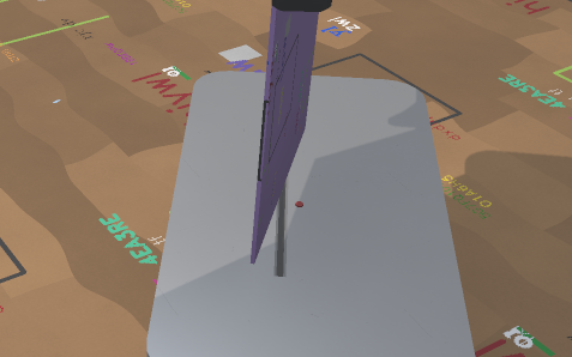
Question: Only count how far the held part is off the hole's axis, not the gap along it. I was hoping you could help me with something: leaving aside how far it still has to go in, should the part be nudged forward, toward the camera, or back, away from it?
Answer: back
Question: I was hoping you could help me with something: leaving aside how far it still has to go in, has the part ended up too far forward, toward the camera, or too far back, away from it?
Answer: forward
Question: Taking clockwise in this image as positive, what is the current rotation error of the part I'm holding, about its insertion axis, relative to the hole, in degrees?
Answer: +11°
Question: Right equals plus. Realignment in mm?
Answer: 1 mm
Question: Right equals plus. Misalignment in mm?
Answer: -1 mm
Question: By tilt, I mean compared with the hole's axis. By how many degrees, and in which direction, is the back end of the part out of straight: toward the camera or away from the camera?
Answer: 2°, toward the camera
